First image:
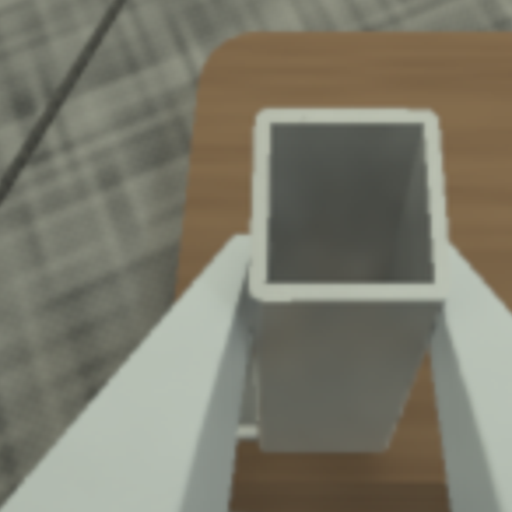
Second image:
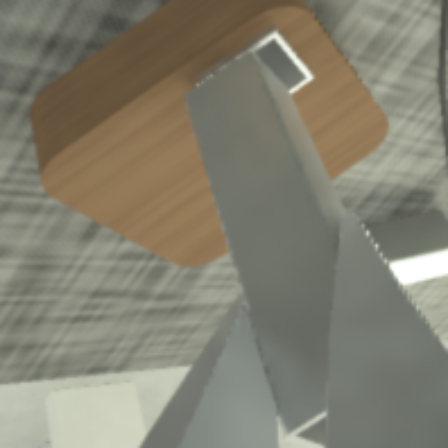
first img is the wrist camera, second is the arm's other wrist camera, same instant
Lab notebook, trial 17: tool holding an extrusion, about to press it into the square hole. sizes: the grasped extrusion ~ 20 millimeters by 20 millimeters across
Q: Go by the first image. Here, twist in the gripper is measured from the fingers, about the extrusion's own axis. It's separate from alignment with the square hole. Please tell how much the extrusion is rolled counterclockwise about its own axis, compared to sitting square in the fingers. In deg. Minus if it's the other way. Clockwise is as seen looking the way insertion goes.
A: 0.6
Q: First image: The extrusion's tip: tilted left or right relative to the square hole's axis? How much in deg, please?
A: Left, 2.3°
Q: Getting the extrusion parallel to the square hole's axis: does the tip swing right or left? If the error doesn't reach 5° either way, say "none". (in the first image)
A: none
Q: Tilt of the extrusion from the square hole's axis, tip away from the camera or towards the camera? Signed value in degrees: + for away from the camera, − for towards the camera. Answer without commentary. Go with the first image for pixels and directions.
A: 3.7
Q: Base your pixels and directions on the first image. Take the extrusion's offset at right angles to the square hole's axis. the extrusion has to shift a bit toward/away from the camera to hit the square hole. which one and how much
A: away, 5 mm
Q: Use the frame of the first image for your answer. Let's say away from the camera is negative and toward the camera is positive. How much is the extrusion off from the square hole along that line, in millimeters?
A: +5 mm
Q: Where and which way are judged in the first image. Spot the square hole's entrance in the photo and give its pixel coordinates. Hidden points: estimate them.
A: (293, 356)
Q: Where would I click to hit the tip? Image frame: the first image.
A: (323, 379)
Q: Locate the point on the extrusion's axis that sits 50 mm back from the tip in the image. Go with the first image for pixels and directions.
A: (338, 276)
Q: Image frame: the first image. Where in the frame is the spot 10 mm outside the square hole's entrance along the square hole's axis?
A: (291, 335)
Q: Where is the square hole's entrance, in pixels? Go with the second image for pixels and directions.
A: (258, 81)
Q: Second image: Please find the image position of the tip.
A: (237, 94)
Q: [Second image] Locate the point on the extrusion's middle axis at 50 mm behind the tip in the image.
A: (308, 278)
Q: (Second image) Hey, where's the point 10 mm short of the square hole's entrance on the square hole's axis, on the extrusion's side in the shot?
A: (273, 110)
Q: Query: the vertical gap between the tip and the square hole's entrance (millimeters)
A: 3 mm
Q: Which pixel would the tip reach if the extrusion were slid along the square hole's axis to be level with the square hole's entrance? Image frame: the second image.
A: (233, 85)
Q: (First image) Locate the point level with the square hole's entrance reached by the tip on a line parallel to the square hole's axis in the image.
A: (324, 386)
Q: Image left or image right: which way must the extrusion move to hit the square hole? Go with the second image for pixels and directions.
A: Image right
